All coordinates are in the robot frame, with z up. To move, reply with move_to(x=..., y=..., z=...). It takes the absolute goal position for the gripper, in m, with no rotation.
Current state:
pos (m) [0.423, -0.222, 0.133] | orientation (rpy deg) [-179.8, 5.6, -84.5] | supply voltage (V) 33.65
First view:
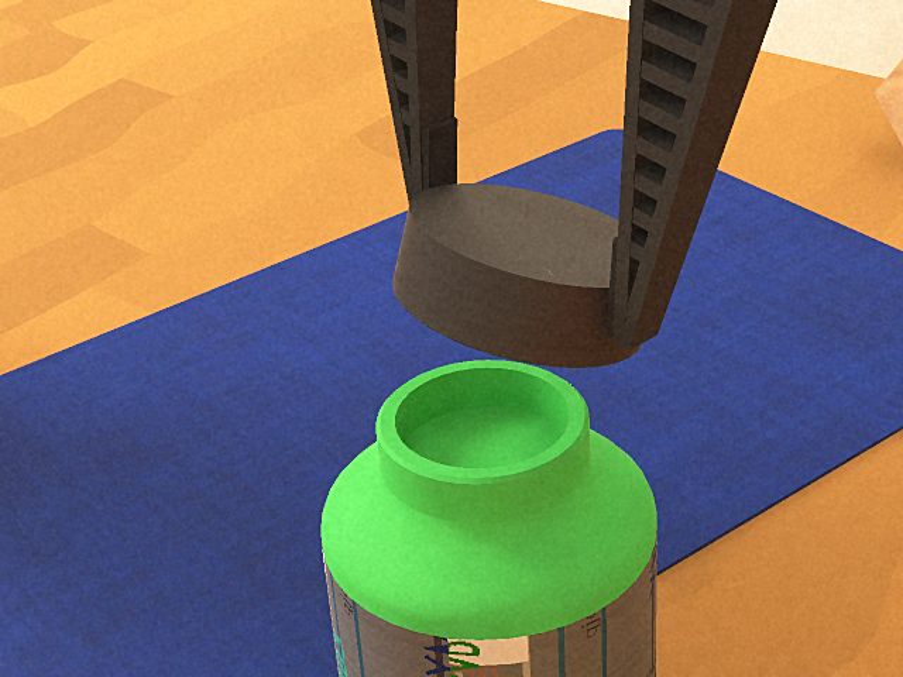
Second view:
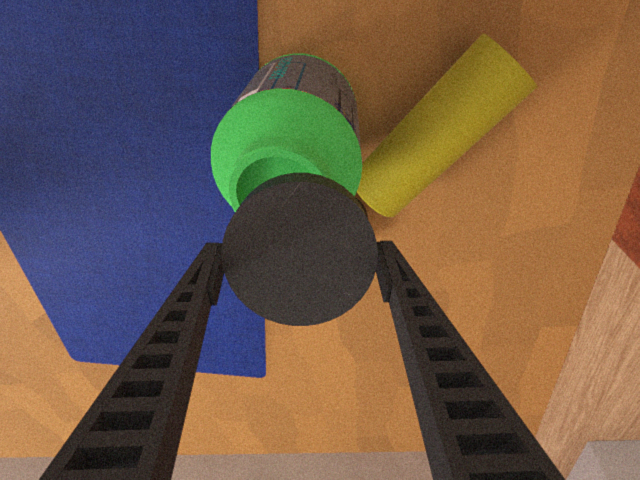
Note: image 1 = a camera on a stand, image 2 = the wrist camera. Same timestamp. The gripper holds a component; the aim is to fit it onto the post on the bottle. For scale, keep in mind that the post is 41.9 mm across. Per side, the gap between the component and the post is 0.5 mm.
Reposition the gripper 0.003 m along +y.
move_to(x=0.423, y=-0.219, z=0.133)

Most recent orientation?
[-179.8, 5.6, -84.5]

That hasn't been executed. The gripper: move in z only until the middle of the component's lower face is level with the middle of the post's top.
move_to(x=0.423, y=-0.222, z=0.104)
